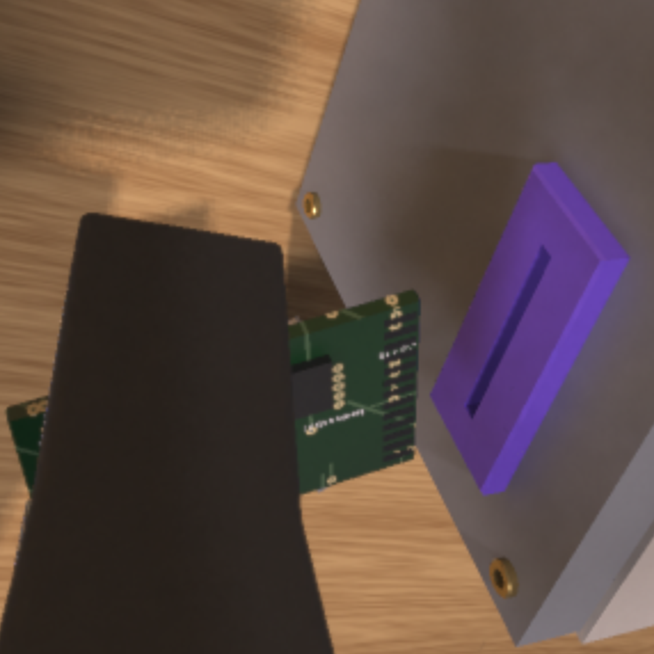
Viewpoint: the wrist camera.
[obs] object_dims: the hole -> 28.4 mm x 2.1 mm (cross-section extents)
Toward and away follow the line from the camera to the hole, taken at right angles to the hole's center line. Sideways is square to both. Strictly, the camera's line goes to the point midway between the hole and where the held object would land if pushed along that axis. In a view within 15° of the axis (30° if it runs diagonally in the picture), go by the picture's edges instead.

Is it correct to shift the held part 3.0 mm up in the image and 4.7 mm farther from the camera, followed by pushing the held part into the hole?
Not yet. Swing the held part's tail end 8 deg up in the image and 14 deg closer to the camera, pivoting on its tip. Then make that move, and slide it straight in.
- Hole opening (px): [505, 335]
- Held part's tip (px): [415, 378]
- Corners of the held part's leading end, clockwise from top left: [415, 288], [421, 300], [415, 459], [409, 446]
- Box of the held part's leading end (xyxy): [409, 288, 421, 459]
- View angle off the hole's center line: 57 deg
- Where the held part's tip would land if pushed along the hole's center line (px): [534, 360]
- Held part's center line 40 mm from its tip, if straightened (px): [50, 434]
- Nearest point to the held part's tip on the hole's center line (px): [389, 352]
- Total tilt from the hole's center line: 16 deg
